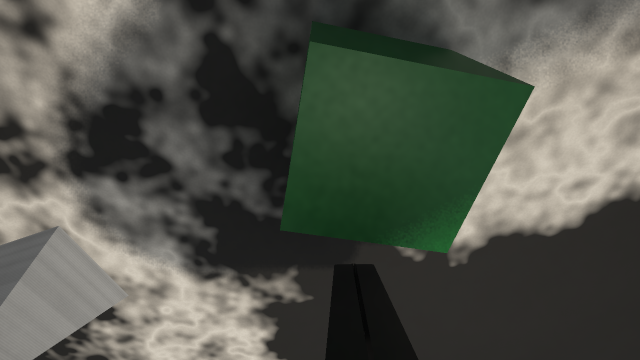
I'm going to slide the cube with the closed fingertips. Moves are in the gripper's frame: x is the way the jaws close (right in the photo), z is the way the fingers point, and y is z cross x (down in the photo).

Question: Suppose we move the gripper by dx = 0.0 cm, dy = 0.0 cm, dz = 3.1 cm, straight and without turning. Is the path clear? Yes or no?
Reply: No

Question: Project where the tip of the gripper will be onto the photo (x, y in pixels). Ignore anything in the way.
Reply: [346, 216]

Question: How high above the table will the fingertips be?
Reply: -1.4 cm

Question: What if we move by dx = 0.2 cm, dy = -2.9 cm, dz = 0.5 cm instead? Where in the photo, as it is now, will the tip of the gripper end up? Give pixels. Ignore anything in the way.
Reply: [361, 194]

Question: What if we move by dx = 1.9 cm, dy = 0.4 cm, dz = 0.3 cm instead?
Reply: [401, 268]

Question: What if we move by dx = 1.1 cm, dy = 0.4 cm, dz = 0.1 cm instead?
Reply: [380, 273]
